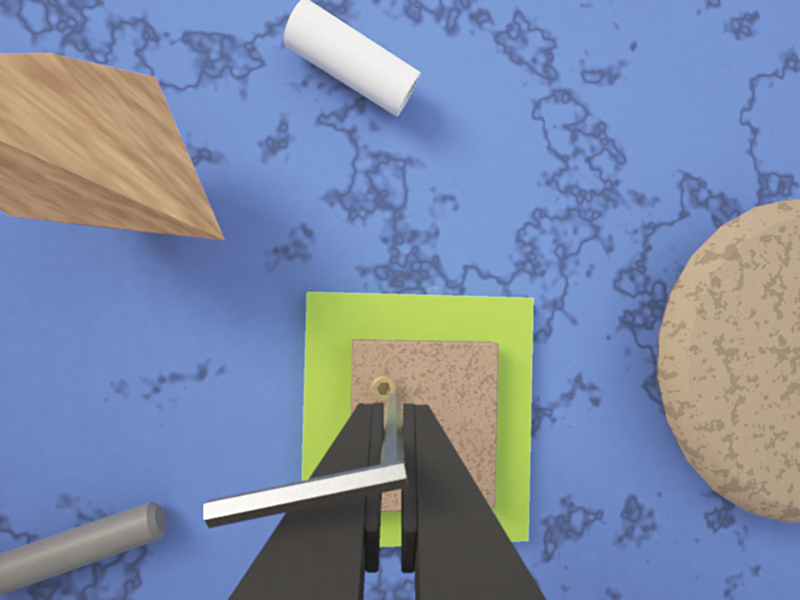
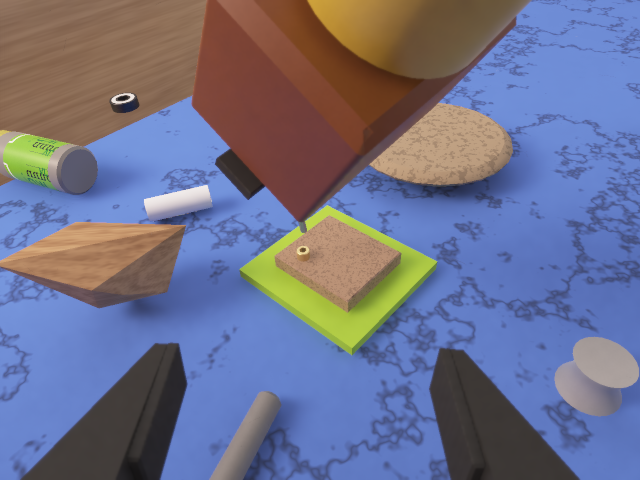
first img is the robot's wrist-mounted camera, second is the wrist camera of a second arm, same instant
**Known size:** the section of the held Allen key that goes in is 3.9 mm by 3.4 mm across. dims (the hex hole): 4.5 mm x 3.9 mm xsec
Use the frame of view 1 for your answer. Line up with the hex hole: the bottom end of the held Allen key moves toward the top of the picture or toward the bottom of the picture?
up

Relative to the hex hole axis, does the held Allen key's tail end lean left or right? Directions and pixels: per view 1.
left

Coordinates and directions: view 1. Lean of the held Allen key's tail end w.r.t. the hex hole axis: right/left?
left

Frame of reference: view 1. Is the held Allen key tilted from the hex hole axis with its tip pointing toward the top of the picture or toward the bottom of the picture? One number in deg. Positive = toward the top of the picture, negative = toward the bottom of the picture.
-2.4

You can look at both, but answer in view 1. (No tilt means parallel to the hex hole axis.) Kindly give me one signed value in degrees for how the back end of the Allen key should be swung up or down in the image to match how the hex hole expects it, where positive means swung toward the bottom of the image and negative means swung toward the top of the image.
+2.4°

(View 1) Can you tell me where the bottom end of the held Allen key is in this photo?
[393, 398]

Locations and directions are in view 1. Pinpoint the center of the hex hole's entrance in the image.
[384, 388]

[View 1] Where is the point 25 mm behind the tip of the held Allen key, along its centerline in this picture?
[393, 413]

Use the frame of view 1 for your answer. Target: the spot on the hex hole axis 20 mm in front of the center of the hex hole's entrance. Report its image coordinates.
[391, 400]

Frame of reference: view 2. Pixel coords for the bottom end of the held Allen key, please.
[303, 231]

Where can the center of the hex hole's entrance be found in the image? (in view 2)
[302, 250]

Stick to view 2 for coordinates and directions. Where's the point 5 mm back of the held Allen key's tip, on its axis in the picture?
[302, 224]

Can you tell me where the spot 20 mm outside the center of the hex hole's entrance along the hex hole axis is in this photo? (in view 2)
[300, 223]

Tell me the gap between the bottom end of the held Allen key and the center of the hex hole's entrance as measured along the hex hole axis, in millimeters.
14 mm

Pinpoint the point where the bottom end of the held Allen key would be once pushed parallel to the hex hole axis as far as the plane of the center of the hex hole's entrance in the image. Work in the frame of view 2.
[305, 249]

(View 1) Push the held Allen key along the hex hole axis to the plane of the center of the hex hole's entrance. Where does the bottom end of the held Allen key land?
[388, 390]
